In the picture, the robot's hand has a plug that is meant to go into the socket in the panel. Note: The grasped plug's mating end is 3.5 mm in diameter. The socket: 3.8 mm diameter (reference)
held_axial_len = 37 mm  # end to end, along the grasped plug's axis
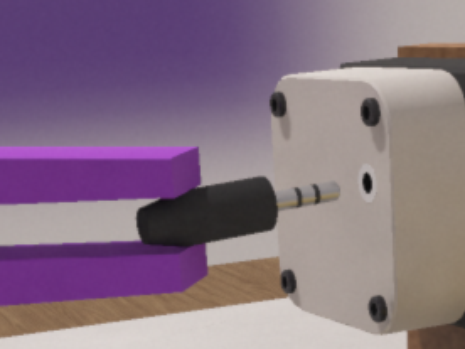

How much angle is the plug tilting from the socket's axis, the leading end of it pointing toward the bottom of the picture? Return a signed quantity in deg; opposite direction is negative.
-2
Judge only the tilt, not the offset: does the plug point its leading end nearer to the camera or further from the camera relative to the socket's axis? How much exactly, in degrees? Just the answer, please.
0°
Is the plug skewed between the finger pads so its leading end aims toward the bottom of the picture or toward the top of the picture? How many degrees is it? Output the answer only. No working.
2° up
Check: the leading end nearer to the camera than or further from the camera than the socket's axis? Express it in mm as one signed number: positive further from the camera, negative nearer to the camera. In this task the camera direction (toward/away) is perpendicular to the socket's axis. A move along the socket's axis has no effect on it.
0
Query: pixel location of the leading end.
[337, 190]
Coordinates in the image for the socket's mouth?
[367, 183]
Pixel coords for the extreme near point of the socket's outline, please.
[372, 182]
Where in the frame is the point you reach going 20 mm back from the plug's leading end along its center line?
[234, 209]
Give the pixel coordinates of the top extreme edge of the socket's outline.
[366, 172]
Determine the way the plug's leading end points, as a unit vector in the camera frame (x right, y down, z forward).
[0.92, -0.24, 0.32]
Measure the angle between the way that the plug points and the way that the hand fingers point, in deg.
39
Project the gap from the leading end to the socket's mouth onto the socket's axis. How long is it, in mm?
6 mm
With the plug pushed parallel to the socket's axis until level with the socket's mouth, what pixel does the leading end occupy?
[367, 186]
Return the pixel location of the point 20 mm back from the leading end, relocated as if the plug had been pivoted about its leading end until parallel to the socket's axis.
[234, 204]
